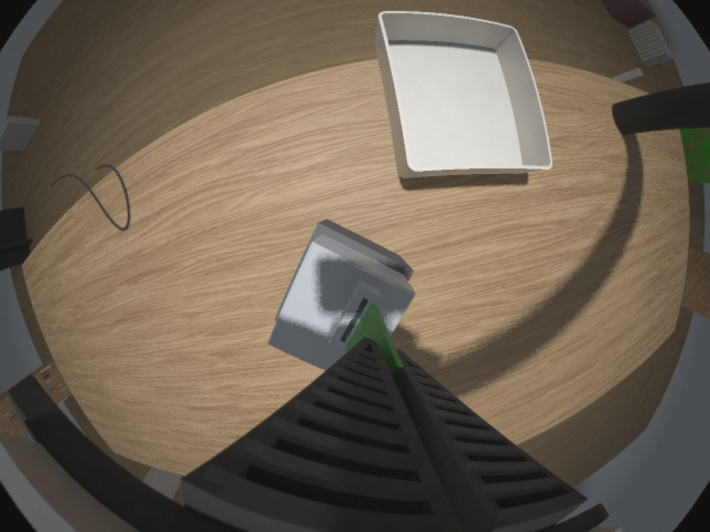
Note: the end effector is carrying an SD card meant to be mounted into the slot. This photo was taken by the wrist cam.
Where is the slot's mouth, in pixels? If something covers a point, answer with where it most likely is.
x=353, y=321
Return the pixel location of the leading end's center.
x=359, y=326
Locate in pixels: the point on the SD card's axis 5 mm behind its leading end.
x=362, y=334
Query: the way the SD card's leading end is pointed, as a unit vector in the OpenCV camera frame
[-0.18, -0.46, 0.87]
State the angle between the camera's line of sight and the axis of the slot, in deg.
25°
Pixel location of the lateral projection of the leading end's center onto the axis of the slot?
x=353, y=337
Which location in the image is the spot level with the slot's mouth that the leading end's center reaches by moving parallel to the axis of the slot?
x=359, y=310
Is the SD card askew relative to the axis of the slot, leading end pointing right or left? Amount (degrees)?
Left, 10°
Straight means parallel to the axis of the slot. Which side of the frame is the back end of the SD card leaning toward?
Right
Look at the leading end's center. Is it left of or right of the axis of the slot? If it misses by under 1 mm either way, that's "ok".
Right
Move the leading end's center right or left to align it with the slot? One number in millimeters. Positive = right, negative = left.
-2.6
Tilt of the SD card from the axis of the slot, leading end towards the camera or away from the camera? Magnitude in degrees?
Towards, 15°
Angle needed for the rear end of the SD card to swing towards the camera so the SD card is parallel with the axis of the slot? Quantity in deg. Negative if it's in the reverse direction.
15
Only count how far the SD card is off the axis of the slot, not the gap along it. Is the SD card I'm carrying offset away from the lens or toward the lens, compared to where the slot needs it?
It's offset toward the lens.
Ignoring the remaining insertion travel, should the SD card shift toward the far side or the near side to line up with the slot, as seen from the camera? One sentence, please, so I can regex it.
It should shift toward the far side.
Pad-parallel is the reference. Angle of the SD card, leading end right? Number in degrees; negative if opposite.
-16
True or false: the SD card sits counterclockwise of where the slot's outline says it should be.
True.
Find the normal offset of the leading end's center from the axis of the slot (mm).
5.8 mm
